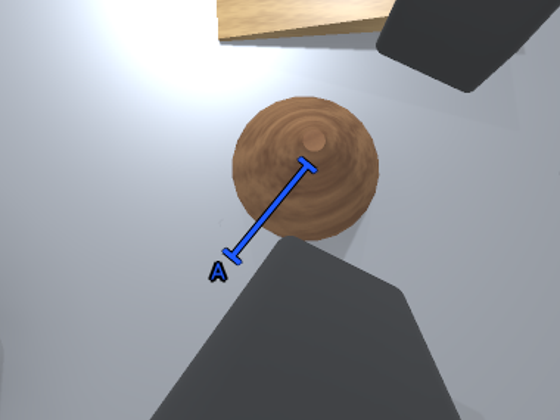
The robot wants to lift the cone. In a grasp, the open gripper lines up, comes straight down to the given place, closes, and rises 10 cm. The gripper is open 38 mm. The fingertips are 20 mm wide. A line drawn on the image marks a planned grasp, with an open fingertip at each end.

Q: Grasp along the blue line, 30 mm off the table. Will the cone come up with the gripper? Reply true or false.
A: false
